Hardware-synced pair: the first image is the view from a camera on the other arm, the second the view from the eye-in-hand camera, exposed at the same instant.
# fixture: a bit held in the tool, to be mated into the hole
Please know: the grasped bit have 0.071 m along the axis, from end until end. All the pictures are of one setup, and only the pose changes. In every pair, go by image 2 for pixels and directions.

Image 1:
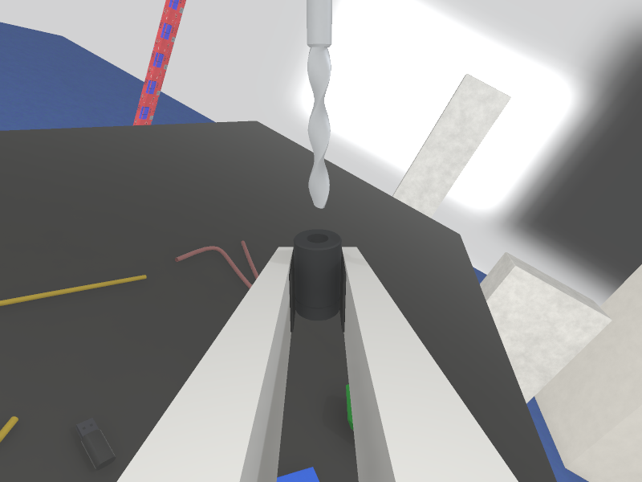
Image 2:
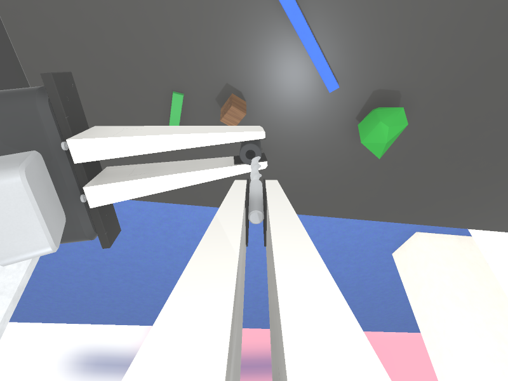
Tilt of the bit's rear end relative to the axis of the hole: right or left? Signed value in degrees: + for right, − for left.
0
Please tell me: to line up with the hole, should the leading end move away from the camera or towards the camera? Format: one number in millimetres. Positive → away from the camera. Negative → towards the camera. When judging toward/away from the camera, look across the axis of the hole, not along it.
0
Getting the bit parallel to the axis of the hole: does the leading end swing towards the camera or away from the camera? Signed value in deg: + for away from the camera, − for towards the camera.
0
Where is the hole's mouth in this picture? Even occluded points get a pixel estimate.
[250, 154]
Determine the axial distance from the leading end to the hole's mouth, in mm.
9

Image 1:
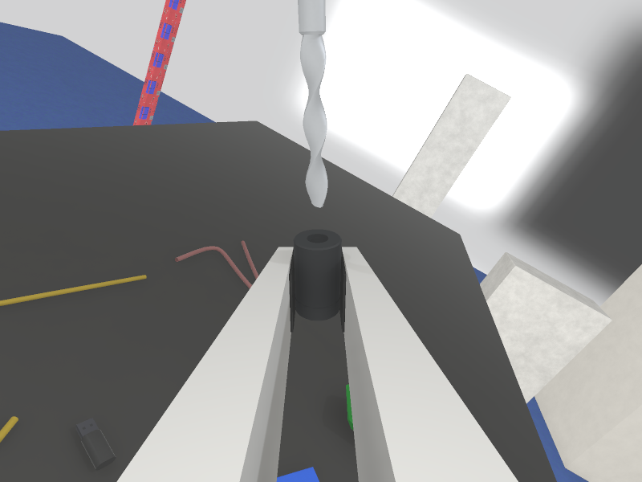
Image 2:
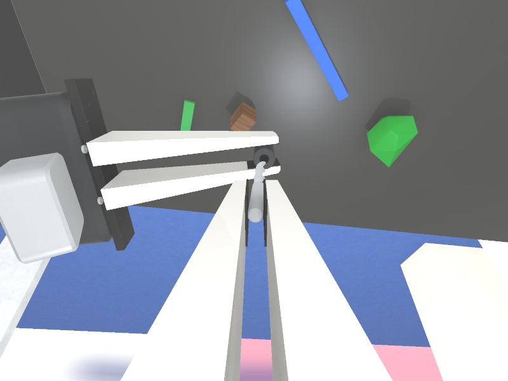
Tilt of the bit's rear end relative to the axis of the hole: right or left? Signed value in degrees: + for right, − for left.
-2
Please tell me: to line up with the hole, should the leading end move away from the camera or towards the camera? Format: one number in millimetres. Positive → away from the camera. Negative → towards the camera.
0
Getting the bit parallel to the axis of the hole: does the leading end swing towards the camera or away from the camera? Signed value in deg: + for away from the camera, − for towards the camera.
-1
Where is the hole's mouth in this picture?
[264, 159]
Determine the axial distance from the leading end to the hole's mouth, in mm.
11
